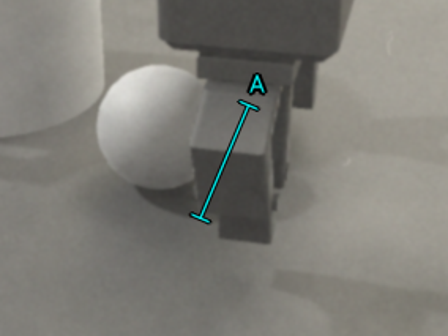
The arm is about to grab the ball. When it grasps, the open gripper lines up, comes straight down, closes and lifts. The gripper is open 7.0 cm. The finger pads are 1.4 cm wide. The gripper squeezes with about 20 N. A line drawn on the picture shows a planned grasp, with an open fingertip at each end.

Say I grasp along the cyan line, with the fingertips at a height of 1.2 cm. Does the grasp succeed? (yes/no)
no
